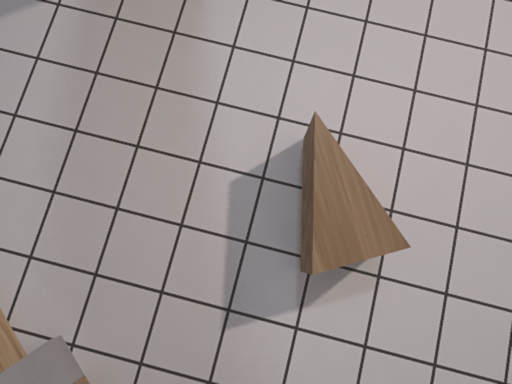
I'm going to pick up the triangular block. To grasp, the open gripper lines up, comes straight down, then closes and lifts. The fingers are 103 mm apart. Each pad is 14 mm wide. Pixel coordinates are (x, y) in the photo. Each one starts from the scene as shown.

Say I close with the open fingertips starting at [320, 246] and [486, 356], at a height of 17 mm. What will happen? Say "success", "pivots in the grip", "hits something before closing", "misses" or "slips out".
hits something before closing

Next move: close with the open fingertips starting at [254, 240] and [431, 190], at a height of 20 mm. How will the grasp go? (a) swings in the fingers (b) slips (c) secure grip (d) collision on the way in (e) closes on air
c

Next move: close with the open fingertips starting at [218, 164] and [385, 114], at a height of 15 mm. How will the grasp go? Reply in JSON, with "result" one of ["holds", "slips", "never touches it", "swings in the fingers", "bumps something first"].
{"result": "holds"}

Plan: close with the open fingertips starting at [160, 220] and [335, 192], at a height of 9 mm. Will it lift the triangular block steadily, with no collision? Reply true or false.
false

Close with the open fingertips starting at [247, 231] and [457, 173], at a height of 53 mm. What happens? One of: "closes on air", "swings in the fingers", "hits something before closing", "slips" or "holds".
closes on air

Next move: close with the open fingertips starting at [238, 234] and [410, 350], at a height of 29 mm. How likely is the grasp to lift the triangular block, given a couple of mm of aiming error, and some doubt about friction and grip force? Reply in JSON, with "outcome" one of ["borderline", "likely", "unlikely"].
{"outcome": "borderline"}
